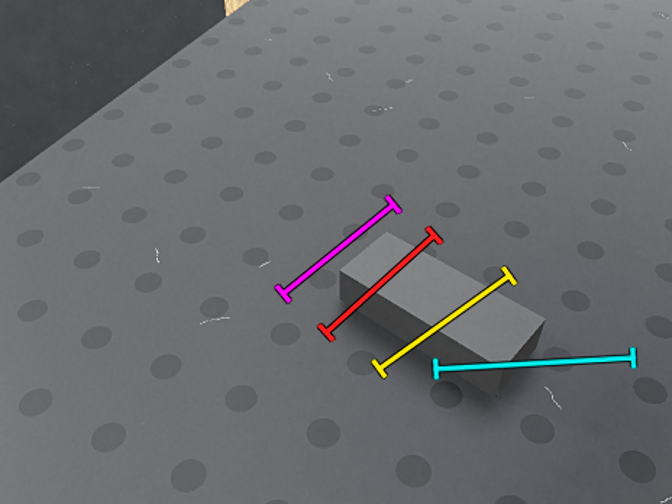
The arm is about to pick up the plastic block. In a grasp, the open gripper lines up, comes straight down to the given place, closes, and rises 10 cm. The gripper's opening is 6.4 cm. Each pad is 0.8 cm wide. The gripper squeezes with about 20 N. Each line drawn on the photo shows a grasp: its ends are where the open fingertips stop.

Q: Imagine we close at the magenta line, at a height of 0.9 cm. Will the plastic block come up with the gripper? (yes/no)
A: no
